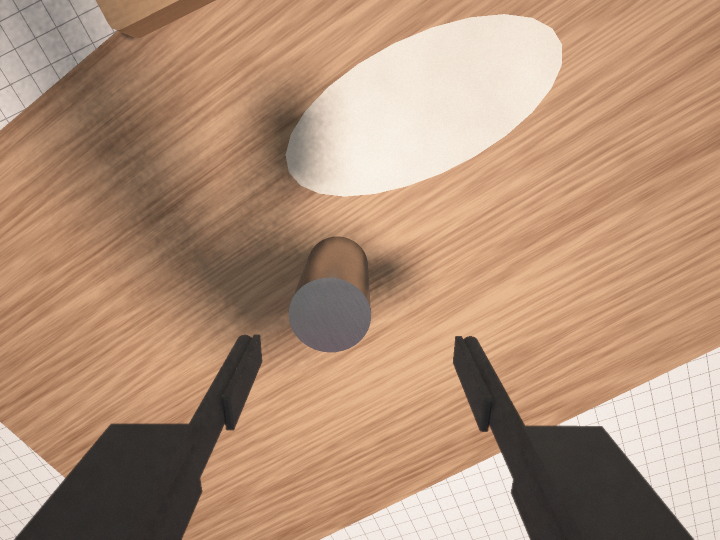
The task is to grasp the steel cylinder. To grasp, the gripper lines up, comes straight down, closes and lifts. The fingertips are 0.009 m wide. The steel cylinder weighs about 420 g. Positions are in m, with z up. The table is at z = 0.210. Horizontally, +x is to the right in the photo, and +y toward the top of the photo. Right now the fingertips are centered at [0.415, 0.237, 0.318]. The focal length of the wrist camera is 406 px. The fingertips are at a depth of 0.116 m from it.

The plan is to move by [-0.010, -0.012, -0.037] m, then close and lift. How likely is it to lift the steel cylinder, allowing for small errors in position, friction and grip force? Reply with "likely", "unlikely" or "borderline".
unlikely

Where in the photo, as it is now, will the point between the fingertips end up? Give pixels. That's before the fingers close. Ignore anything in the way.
[331, 326]

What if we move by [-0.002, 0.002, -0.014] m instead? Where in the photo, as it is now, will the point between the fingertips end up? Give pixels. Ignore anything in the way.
[352, 320]

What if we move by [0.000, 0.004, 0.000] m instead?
[359, 336]

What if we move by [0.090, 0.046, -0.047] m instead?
[611, 167]

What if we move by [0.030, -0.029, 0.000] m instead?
[452, 429]

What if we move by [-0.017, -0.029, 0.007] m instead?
[298, 447]

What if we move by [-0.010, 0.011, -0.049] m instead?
[333, 259]

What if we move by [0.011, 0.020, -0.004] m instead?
[398, 278]
